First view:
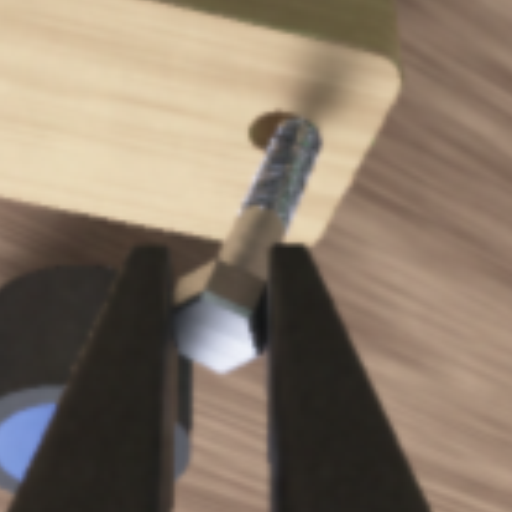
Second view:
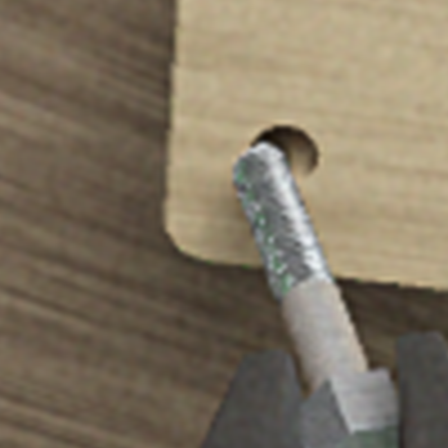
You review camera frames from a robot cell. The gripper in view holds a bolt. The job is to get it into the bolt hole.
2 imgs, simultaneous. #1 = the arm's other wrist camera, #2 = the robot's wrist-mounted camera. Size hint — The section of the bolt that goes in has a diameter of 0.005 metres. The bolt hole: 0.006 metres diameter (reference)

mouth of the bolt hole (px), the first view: (277, 132)
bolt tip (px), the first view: (300, 138)
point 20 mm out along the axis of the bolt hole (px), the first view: (283, 286)
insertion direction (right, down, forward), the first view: [0.00, -0.80, 0.60]
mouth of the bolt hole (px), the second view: (284, 154)
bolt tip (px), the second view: (258, 165)
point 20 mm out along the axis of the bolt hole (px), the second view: (272, 304)
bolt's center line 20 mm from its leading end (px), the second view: (324, 339)
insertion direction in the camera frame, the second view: [0.01, -0.71, 0.70]
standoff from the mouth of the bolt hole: 0.9 mm
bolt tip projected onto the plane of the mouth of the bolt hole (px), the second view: (259, 159)
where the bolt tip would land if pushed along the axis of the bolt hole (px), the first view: (299, 131)

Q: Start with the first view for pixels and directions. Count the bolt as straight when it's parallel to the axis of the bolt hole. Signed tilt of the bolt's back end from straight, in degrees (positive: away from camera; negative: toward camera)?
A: -13°

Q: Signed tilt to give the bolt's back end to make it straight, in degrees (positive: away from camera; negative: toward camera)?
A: +13°

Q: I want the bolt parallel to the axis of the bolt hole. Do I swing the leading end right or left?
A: left

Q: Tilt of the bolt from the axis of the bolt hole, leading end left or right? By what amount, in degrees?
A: 15° right

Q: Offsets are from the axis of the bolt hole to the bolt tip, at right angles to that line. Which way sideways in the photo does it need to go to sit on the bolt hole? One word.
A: left

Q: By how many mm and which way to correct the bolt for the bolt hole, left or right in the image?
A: 2.3 mm left

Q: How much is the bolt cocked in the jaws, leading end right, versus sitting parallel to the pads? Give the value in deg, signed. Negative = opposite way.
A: 16

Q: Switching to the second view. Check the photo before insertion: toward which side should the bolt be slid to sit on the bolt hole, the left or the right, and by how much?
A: The right, 2.1 mm

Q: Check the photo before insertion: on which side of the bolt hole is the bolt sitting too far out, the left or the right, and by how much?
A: The left, 2.1 mm
